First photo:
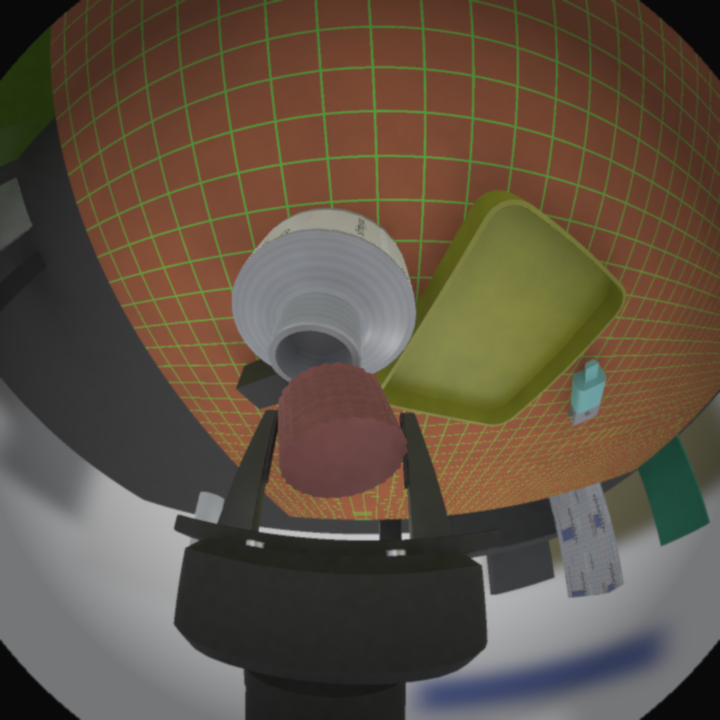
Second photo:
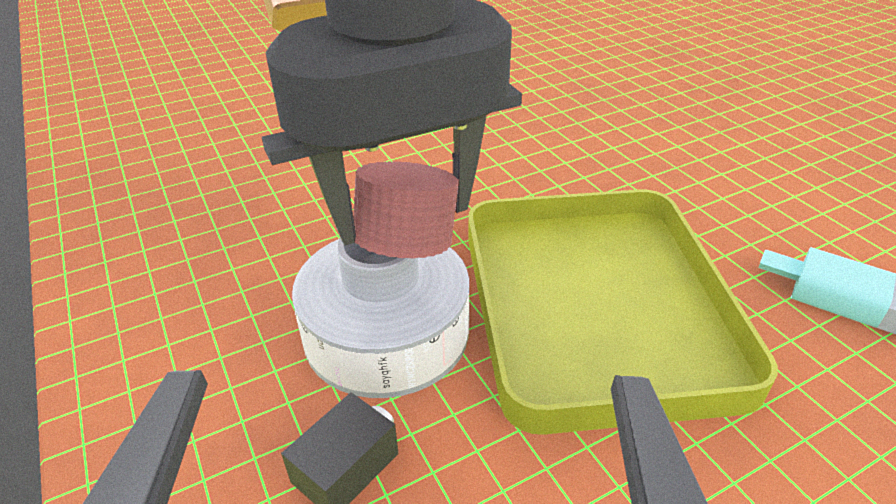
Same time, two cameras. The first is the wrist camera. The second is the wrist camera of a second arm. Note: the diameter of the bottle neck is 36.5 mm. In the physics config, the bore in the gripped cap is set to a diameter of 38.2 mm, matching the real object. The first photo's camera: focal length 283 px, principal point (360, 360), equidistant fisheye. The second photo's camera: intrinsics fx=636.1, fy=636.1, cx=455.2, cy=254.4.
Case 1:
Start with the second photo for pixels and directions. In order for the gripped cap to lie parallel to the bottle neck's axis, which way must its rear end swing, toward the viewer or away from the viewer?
toward
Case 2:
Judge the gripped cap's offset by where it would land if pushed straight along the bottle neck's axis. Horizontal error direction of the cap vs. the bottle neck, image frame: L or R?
R
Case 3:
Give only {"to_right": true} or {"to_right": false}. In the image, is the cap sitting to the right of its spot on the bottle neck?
{"to_right": true}
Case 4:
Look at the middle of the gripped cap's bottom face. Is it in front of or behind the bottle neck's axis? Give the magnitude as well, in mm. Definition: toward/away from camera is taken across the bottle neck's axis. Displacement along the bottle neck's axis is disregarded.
in front, 12.4 mm
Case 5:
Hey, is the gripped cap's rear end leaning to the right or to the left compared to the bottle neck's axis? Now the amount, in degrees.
right, 9°
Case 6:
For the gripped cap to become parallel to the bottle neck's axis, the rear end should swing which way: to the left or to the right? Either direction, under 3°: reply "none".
left
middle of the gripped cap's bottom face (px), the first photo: (331, 408)
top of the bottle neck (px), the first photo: (313, 361)
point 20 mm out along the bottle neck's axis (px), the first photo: (306, 403)
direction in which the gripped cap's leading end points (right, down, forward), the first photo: [-0.22, -0.52, 0.82]
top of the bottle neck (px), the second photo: (376, 242)
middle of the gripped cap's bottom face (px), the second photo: (402, 238)
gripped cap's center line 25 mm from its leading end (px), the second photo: (407, 182)
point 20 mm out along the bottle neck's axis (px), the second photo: (372, 206)
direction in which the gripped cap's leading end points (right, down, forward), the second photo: [-0.11, 0.92, 0.38]
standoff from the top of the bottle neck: 10.8 mm
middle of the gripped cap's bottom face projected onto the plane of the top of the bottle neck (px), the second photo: (403, 257)
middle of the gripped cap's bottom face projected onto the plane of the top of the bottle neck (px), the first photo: (333, 386)
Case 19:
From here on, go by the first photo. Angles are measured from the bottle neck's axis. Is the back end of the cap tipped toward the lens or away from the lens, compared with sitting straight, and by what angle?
Toward the lens, 15°
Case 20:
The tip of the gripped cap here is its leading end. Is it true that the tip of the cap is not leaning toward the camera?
Yes
